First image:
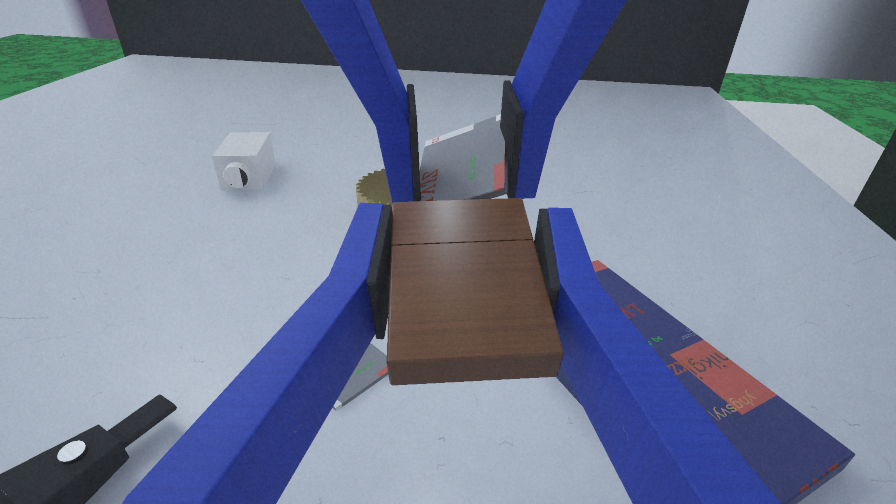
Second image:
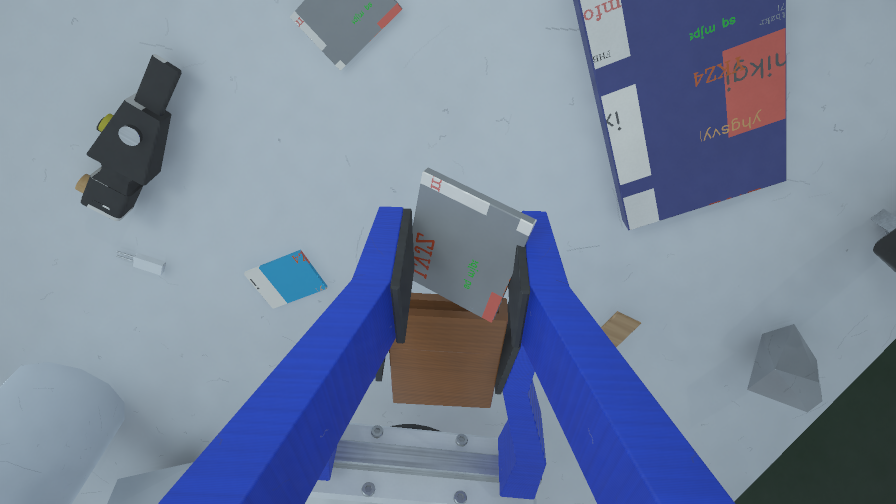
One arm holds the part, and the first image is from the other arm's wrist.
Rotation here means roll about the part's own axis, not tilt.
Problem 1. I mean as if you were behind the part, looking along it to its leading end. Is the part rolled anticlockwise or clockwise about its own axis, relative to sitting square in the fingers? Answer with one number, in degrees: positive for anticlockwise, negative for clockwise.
-25
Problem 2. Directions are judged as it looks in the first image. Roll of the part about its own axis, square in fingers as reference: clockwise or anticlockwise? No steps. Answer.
anticlockwise
